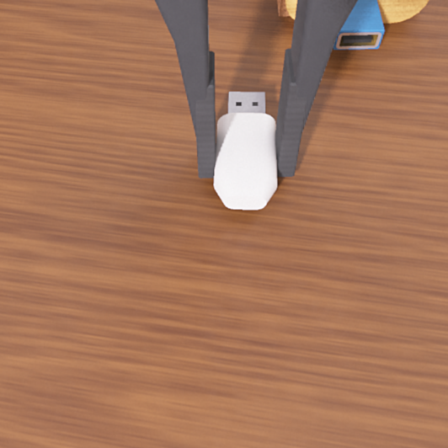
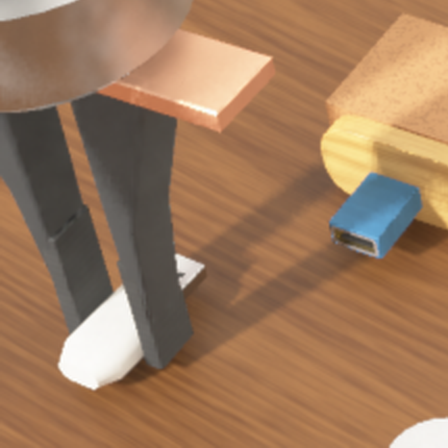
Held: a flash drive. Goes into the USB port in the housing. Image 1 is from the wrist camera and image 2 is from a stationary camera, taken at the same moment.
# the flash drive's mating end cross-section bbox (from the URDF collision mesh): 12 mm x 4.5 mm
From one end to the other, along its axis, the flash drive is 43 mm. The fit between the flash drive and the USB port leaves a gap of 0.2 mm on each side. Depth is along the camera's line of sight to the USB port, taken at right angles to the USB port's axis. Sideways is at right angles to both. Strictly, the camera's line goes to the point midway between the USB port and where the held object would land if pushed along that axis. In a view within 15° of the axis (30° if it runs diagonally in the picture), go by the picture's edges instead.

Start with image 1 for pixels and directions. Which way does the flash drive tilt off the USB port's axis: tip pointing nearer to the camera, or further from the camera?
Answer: further
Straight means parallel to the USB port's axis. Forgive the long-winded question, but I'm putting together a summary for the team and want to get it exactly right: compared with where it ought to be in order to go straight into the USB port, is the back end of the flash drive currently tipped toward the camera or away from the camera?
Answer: Toward
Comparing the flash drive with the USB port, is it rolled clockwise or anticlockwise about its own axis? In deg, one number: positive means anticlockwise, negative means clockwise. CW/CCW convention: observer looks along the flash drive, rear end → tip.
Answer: 1
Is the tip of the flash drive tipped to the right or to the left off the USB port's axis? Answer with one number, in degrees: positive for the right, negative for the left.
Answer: 2
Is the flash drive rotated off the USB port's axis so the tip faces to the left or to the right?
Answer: right
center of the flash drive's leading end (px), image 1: x=246, y=96
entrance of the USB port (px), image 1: x=358, y=40
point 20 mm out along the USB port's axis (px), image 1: x=367, y=82
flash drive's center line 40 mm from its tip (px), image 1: x=245, y=194
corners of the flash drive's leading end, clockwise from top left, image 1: x=228, y=91, x=265, y=91, x=264, y=101, x=228, y=101
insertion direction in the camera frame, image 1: [0.02, -0.86, 0.51]
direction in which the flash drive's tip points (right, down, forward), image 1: [0.08, -0.84, 0.53]
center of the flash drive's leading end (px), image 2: x=188, y=263
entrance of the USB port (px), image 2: x=354, y=241
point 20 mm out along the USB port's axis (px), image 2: x=312, y=293
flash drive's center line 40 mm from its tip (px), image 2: x=86, y=366
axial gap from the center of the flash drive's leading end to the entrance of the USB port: 2.15 cm
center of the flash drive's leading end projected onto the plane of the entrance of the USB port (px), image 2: x=236, y=208
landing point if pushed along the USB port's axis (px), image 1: x=244, y=51
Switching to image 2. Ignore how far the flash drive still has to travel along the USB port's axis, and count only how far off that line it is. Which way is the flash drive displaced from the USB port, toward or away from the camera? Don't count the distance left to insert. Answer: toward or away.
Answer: away
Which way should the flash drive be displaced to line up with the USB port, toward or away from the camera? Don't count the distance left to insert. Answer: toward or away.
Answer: toward
